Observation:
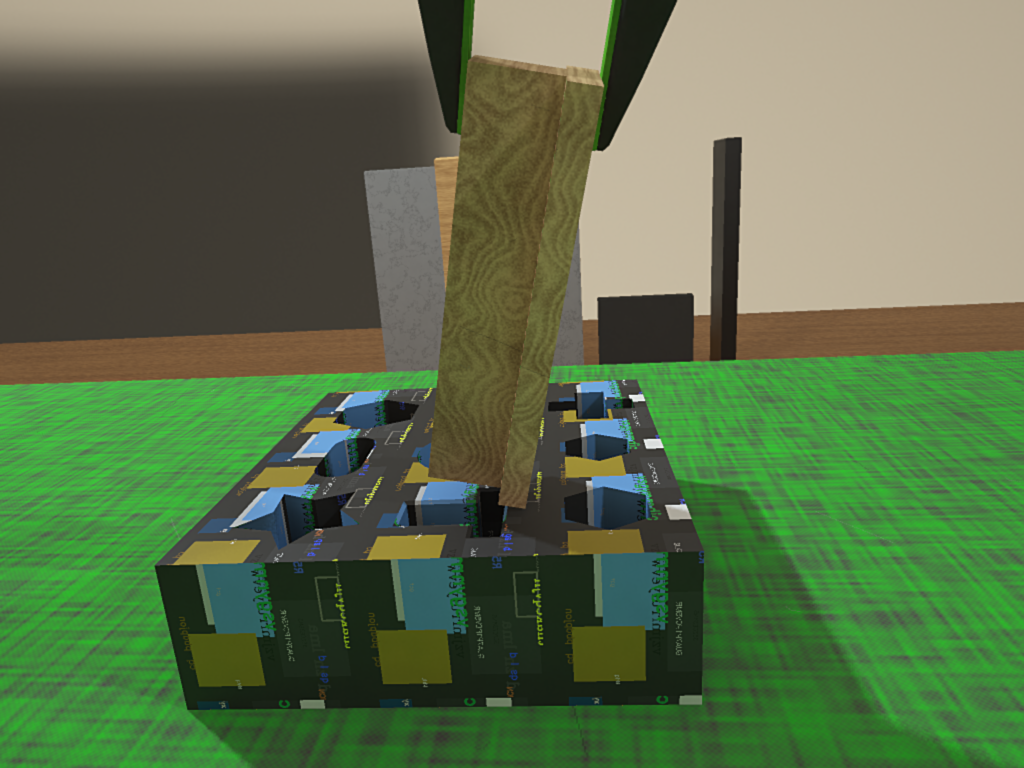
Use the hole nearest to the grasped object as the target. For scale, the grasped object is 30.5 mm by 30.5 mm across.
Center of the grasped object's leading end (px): (479, 470)
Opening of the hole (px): (452, 511)
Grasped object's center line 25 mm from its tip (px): (489, 403)
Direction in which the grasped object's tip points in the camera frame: [-0.13, 0.86, 0.50]
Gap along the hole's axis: 7.6 mm
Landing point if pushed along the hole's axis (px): (481, 492)
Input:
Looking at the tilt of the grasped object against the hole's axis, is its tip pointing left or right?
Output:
Left
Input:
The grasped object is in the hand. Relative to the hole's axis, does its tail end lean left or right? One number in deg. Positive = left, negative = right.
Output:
-10
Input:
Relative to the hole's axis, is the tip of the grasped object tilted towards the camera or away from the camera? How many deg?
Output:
15° away
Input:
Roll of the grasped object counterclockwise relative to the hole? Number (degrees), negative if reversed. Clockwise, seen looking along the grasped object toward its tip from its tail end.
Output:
0
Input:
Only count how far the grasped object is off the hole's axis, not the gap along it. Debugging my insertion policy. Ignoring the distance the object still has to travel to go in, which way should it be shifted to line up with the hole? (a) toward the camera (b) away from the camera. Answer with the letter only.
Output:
a
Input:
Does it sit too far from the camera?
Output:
Yes.
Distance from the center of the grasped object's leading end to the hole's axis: 14.9 mm
